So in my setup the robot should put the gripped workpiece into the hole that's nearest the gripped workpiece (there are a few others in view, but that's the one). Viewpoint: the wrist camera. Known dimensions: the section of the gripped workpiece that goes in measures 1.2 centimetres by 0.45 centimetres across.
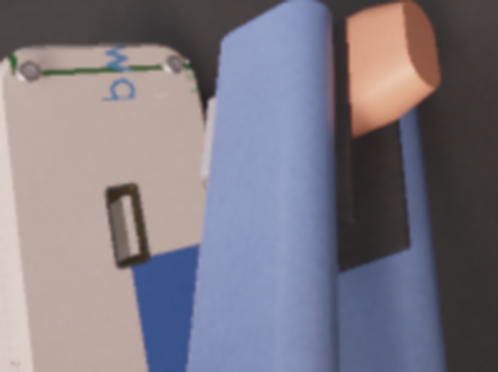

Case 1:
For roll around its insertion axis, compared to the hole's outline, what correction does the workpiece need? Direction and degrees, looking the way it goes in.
Counterclockwise 24°

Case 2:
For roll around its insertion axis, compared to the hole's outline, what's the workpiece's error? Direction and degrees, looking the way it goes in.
Clockwise 24°

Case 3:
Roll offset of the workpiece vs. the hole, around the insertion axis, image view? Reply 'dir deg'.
cw 24

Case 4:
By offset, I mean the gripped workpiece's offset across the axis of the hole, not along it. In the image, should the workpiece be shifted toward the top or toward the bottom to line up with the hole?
Toward the bottom

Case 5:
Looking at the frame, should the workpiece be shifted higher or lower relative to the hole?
Lower

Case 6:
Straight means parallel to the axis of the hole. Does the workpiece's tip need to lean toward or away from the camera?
It needs to lean away from the camera.

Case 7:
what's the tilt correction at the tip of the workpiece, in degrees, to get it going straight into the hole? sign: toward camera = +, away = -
-15°

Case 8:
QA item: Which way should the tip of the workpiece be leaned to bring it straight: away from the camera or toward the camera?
The tip should be leaned 15° away from the camera.
